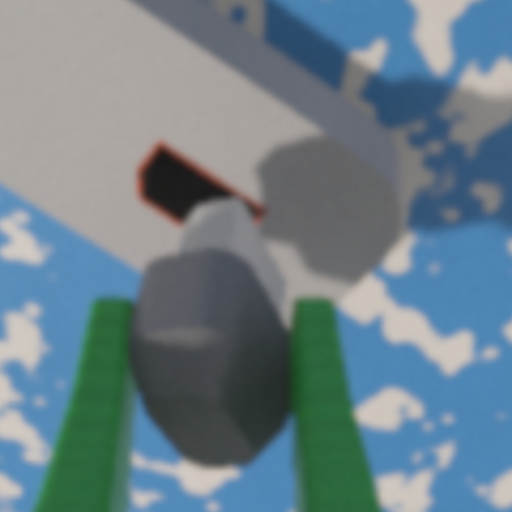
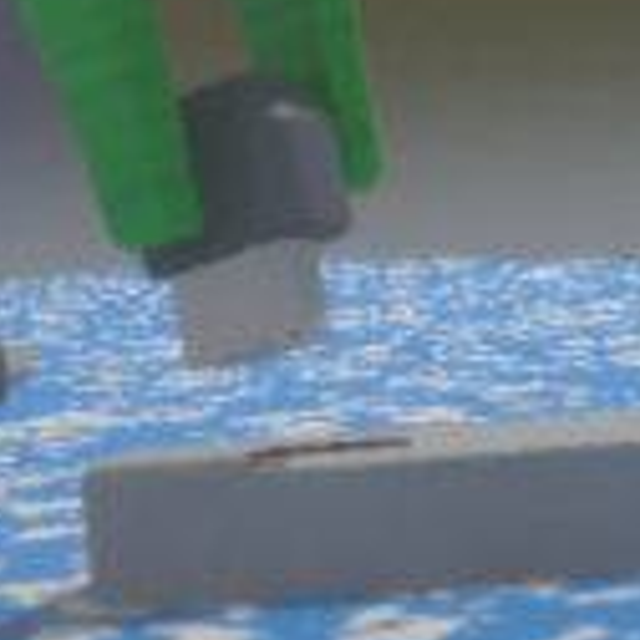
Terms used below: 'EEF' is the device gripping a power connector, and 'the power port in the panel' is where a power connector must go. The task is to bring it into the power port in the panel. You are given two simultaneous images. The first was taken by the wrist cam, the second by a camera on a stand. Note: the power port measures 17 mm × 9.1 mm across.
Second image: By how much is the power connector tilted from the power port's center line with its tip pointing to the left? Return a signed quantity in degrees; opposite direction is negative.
-6.9

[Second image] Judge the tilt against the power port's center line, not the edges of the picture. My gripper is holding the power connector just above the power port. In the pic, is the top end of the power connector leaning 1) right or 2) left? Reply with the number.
2

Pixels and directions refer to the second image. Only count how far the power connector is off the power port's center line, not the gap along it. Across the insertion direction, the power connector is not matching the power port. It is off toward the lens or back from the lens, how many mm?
Toward the lens, 4.3 mm.

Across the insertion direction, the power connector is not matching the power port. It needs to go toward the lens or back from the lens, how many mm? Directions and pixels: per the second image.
Back from the lens, 4.3 mm.

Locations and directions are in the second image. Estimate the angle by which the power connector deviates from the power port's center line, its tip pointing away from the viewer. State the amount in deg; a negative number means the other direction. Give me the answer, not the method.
-11.7

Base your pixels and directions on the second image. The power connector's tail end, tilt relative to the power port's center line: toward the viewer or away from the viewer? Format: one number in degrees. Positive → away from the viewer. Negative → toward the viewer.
+11.7

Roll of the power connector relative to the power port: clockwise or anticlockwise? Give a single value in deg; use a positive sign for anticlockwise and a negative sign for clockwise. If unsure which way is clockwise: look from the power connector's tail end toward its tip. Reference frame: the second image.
-34.7

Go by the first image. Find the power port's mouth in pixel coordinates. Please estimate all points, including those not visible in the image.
[194, 199]

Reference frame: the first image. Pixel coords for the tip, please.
[233, 245]

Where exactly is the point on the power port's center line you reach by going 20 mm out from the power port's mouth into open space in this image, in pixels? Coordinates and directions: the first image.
[168, 286]

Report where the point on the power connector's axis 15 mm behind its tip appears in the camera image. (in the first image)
[217, 339]

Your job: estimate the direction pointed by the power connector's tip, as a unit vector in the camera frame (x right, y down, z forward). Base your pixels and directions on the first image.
[0.13, -0.73, 0.67]

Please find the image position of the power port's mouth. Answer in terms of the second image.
[328, 448]

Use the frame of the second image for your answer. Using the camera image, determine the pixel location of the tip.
[269, 351]

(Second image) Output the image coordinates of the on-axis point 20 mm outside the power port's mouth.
[313, 263]

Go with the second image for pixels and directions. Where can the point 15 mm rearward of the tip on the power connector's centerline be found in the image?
[241, 214]

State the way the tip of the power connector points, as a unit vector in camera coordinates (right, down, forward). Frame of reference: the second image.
[0.20, 0.98, 0.00]

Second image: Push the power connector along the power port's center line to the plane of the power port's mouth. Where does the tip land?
[278, 456]

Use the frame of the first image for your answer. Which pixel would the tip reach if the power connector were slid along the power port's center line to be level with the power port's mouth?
[244, 198]

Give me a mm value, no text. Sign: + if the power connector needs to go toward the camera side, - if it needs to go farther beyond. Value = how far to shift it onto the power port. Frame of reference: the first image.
-2.2

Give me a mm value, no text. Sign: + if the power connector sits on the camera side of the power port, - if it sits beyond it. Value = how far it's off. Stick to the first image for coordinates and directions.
2.2
